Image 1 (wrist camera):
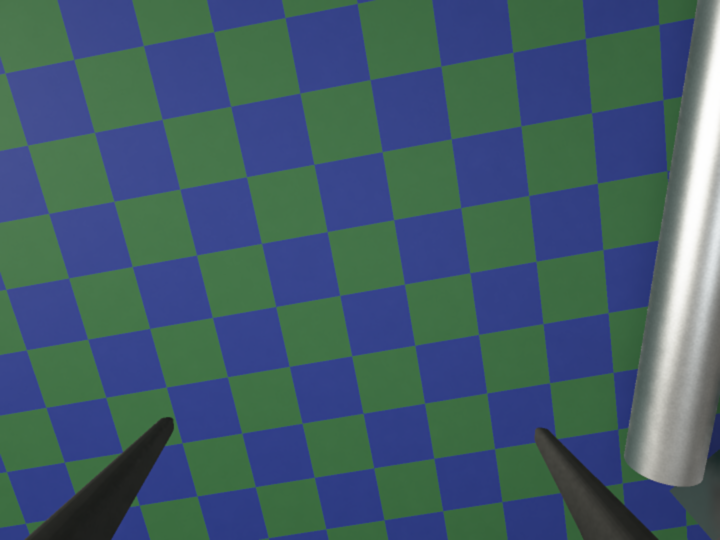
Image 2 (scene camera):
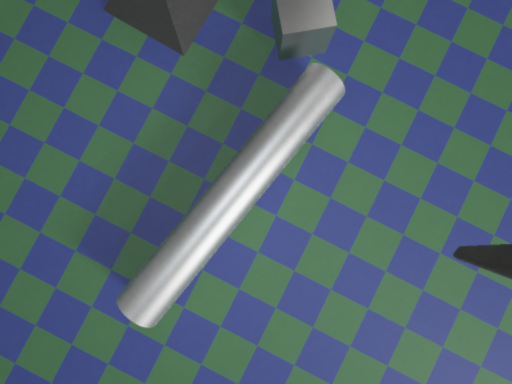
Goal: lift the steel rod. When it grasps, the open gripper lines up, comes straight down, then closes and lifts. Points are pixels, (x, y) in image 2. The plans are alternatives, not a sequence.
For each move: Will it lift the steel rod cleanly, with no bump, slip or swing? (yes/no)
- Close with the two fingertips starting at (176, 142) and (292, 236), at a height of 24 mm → no
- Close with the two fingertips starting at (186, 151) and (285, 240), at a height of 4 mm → yes
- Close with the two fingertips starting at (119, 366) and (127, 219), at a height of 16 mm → no
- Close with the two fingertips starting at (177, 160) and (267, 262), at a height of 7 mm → yes
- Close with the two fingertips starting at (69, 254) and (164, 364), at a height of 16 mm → no
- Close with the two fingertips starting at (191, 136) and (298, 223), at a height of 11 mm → yes
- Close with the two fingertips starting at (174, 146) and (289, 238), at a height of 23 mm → no
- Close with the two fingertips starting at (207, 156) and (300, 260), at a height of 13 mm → yes
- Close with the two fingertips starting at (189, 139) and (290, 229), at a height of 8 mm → yes
